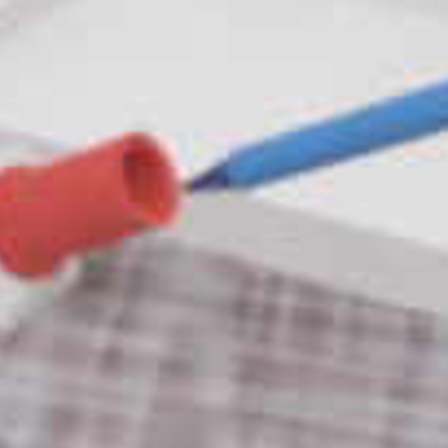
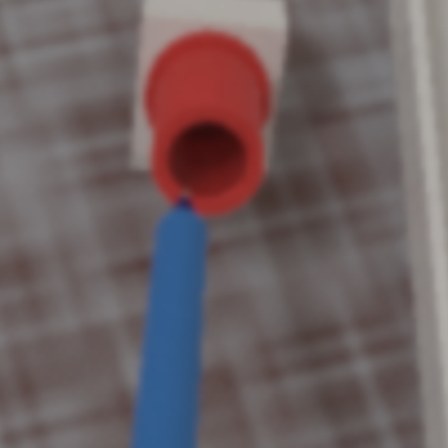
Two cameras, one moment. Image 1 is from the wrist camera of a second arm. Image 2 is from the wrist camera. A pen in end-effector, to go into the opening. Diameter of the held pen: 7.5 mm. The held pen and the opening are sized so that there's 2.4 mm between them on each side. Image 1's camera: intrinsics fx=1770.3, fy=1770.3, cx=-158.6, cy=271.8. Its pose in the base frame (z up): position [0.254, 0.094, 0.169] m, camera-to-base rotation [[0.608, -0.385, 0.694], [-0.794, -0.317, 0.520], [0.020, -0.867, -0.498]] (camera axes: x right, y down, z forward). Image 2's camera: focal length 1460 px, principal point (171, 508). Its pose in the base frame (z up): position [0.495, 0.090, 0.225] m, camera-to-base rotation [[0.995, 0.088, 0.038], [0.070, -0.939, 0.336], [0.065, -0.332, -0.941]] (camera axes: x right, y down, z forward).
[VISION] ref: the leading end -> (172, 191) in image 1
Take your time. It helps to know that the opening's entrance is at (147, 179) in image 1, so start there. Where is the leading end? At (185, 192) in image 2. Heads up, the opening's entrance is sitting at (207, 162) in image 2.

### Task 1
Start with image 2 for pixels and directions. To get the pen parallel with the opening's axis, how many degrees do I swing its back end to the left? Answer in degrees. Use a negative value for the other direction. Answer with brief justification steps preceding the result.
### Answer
Leading end at (185, 192)
50 mm back along its center line: (171, 360)
If it were straight, that would be at (180, 354)
The difference has a component of 8.7 px to the left
At about 8.06 px/mm, that's 8.7 / 8.06 = 1.1 mm
Its back end leans asin(1.1 / 50) = 1° that way, so its leading end points to the right
=> -1
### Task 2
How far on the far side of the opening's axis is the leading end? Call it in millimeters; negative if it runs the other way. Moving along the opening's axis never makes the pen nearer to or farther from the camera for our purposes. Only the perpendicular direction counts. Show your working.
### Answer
Image 2: leading end at (185, 192), opening at (207, 162)
Image 1: leading end at (172, 191), opening at (147, 179)
Let g be the gap along the axis, d the offset away from image 2's camera, and s the offset to the right in image 2
s ≈ -3.4 mm
In image 2 it looks 4.5 mm out along the axis: 0.37 g + 0.93 d + 0.02 s = 4.5
In image 1 it looks 3.2 mm out along the axis: 0.82 g + 0.14 d + 0.56 s = 3.2
Solving: g = 5.8 mm, d = 2.6 mm
=> 2.6
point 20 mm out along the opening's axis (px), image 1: (242, 145)
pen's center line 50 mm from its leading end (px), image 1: (438, 108)
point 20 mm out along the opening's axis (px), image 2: (207, 215)
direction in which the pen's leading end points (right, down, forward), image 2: [0.04, -0.59, 0.81]
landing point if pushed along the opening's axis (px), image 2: (185, 178)
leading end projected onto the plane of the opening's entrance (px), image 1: (146, 200)
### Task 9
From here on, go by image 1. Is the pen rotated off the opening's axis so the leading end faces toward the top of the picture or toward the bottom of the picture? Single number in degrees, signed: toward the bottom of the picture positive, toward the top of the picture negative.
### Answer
-1
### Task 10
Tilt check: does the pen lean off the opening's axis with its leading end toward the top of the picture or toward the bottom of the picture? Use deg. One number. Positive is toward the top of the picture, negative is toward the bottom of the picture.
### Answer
1
